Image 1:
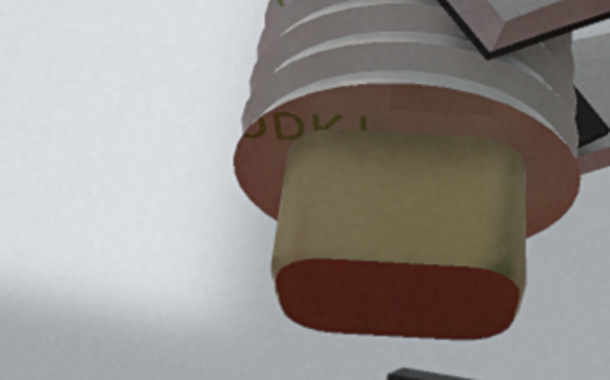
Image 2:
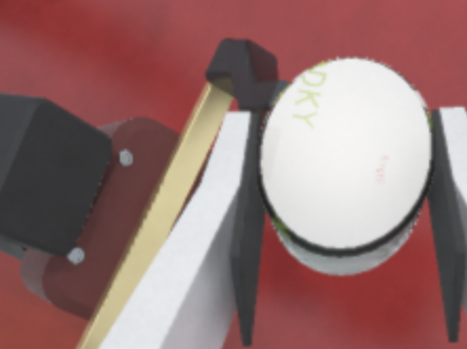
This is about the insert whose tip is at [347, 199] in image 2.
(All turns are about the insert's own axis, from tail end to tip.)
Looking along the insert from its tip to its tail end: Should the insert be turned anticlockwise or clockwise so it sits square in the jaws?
Clockwise
